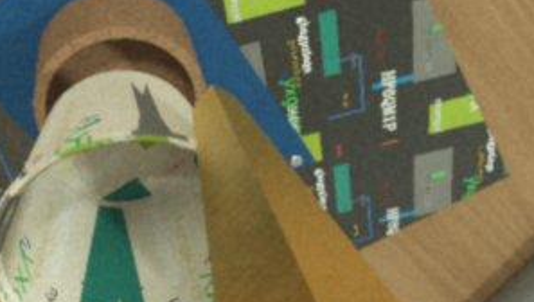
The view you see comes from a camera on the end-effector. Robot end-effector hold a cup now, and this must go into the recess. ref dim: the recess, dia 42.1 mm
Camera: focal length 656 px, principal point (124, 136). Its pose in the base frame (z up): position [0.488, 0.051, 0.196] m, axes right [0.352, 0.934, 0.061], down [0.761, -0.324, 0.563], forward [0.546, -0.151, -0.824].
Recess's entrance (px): (120, 106)
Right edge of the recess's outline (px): (195, 98)
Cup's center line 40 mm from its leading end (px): (131, 240)
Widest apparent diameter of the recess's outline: 150 px
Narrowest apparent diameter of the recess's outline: 128 px
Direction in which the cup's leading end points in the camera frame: [-0.06, -0.51, 0.86]
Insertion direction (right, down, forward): [-0.06, -0.56, 0.82]
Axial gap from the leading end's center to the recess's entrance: 16 mm
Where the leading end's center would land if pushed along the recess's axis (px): (118, 107)
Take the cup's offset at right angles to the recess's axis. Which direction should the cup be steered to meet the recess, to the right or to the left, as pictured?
It should be steered to the right.
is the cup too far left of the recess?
yes
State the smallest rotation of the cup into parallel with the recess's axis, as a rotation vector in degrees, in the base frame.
[1, 4, 0]
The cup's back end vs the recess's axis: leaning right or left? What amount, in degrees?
0 degrees
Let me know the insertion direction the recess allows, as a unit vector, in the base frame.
[0.00, 0.00, -1.00]
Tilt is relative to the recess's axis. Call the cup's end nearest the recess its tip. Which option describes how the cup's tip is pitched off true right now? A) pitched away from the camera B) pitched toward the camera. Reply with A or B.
A
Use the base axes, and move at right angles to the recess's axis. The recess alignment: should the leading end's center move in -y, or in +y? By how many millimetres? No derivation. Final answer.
+y, 1 mm
